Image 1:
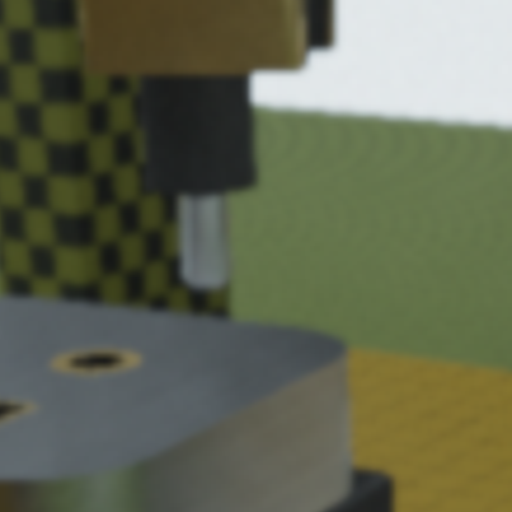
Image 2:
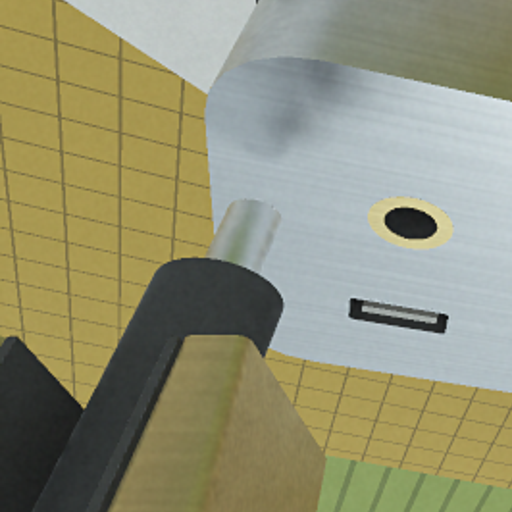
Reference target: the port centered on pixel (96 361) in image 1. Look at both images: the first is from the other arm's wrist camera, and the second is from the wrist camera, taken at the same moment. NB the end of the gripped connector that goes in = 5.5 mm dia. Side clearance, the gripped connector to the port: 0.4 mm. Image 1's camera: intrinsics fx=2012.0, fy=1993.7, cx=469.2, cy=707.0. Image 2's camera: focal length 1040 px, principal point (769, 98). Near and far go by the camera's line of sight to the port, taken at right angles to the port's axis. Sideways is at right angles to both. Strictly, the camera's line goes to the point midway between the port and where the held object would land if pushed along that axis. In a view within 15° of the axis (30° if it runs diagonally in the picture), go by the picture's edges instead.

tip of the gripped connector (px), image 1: (208, 283)
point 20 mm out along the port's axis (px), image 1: (79, 177)
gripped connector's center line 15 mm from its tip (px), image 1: (200, 148)
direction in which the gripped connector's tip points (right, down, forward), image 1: [0.01, 0.91, 0.42]
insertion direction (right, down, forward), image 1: [0.01, 0.91, 0.42]
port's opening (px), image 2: (410, 223)
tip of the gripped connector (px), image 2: (257, 209)
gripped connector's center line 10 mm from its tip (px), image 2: (222, 286)
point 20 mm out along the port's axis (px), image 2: (363, 373)
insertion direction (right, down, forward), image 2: [0.00, -0.70, 0.71]
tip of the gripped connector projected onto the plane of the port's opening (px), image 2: (276, 167)
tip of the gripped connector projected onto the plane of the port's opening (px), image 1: (211, 335)

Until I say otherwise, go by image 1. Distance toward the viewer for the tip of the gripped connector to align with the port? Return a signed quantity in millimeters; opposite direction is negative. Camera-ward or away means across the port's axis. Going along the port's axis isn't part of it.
+9.4

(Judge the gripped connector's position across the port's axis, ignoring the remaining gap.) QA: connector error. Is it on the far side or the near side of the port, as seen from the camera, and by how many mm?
Far side, 9.4 mm

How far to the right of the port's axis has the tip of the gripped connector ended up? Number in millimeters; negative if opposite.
+13.0

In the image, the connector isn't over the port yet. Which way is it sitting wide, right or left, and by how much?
Right, 13.0 mm
